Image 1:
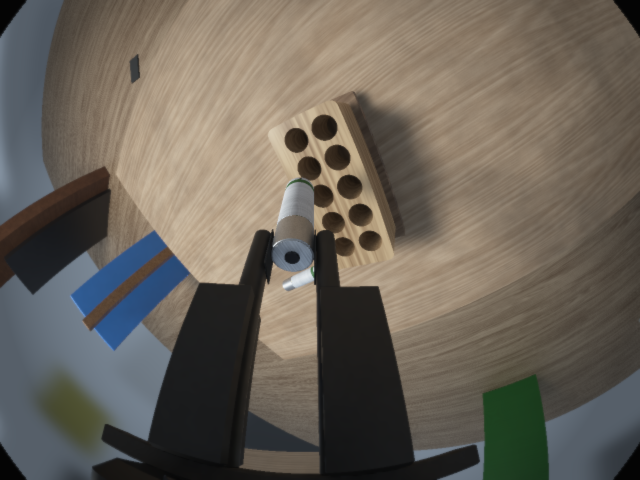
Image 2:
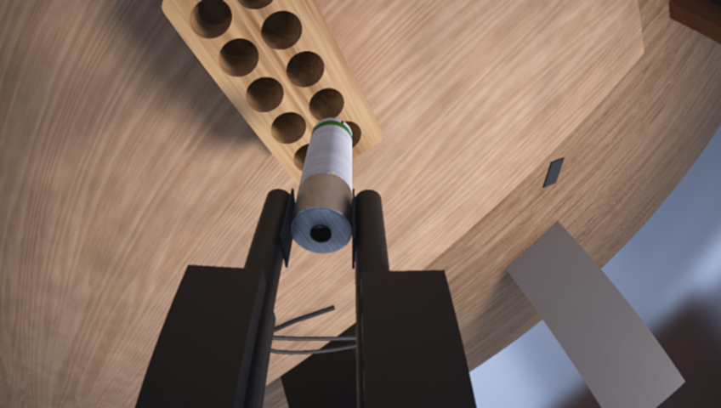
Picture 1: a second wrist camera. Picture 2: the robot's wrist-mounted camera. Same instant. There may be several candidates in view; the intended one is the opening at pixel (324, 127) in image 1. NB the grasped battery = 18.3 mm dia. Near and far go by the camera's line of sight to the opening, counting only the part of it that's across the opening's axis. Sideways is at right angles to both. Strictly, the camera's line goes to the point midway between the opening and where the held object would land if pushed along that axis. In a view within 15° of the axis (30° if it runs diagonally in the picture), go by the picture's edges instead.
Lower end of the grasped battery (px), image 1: (299, 190)
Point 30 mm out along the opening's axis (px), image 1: (310, 130)
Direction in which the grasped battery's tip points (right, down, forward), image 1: [-0.02, -0.60, 0.80]
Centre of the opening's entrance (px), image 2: (309, 157)
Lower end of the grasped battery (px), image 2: (331, 136)
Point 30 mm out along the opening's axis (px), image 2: (322, 187)
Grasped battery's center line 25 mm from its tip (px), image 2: (328, 163)
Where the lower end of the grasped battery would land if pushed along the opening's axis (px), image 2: (311, 100)
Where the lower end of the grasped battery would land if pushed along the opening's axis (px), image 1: (319, 174)
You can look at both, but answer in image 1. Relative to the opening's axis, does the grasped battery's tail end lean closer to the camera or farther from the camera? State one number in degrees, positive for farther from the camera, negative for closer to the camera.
-13
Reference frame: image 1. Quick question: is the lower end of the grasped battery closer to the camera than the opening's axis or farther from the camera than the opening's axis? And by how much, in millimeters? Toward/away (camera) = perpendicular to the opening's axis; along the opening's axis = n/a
22 mm farther
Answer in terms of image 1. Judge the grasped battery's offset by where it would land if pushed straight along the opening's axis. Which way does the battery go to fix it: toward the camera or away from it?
Toward the camera, 22 mm.
